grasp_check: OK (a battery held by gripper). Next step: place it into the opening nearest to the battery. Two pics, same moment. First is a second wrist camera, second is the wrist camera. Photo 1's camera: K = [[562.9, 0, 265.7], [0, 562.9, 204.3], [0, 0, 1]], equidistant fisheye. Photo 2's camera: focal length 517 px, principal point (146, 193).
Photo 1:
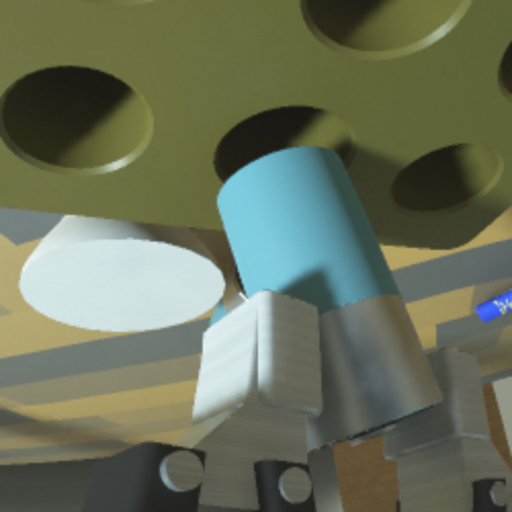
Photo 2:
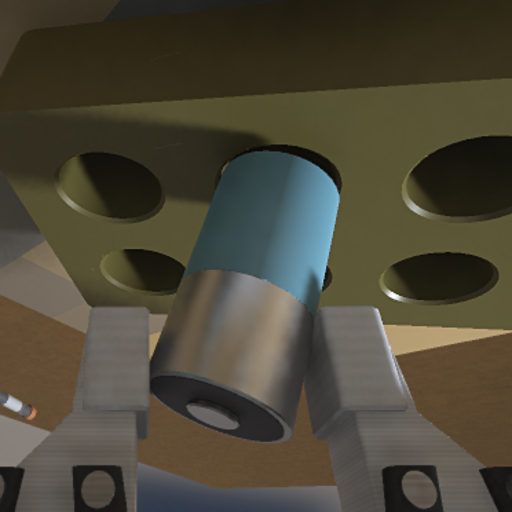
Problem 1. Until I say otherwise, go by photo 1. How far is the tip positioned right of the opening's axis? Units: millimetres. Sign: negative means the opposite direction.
-2

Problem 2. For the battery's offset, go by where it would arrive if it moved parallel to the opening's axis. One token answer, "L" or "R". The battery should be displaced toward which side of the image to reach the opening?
R

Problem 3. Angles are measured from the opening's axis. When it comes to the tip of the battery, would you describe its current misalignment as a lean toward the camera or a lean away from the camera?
Toward

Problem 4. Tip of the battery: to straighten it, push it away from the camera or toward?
Away

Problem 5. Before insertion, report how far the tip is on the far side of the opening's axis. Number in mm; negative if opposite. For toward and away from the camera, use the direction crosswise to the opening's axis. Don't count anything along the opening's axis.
3

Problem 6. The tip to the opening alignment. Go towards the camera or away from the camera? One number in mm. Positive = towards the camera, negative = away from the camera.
3

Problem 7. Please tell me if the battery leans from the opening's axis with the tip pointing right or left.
Left

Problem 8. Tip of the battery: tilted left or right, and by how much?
Left by 10°
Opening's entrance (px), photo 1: (286, 156)
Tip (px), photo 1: (280, 184)
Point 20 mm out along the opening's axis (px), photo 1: (303, 243)
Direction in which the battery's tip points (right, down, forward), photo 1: [-0.31, -0.85, 0.44]
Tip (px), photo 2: (278, 191)
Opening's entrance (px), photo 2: (276, 187)
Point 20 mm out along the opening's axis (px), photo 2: (276, 260)
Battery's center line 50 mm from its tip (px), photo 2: (214, 410)
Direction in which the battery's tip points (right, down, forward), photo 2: [0.36, -0.74, 0.57]
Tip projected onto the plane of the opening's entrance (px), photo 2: (278, 177)
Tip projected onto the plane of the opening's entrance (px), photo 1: (277, 167)
